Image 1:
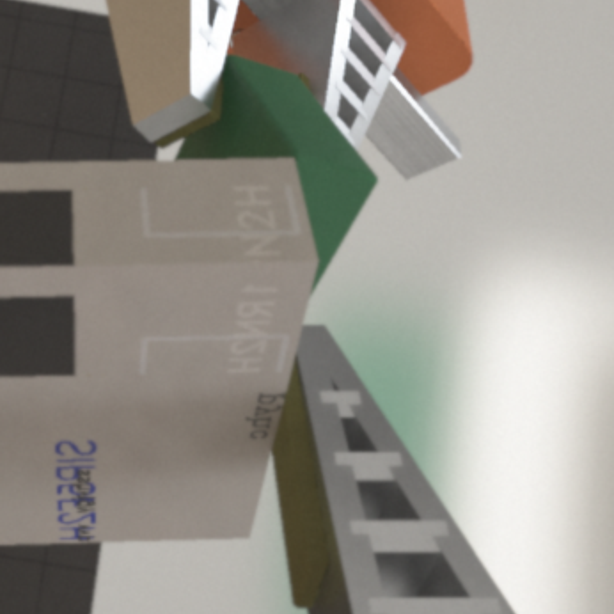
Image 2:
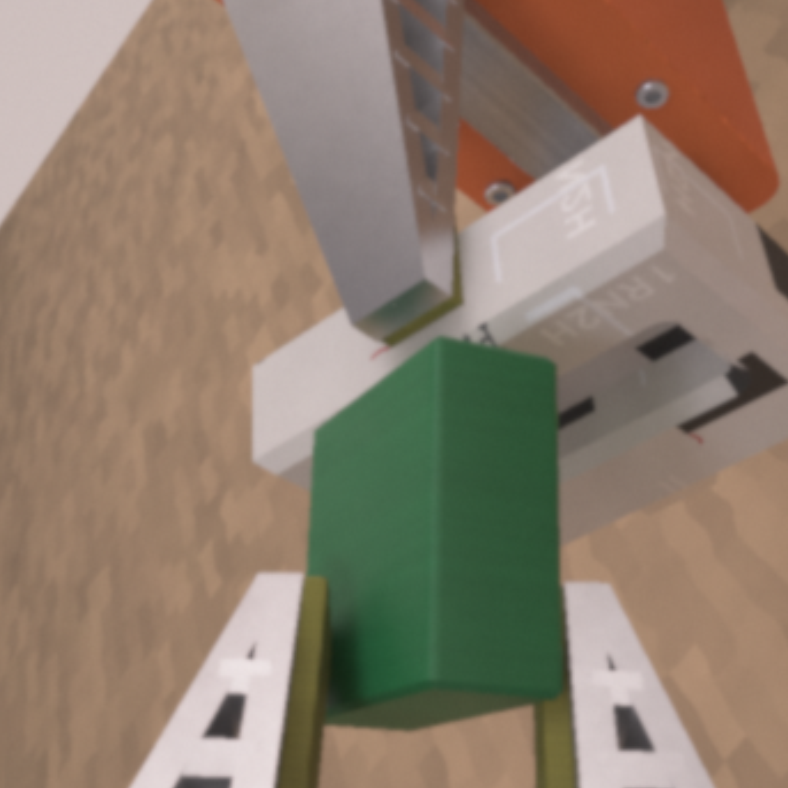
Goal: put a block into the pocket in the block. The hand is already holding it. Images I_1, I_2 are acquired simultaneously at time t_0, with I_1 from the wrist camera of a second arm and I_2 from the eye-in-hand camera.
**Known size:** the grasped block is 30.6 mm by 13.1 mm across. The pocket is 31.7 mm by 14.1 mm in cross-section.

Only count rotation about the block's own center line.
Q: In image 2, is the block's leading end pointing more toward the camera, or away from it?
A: Away
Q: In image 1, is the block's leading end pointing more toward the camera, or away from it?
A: Toward
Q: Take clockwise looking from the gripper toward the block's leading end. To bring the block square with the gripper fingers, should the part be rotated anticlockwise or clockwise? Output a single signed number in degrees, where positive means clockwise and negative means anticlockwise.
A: -26
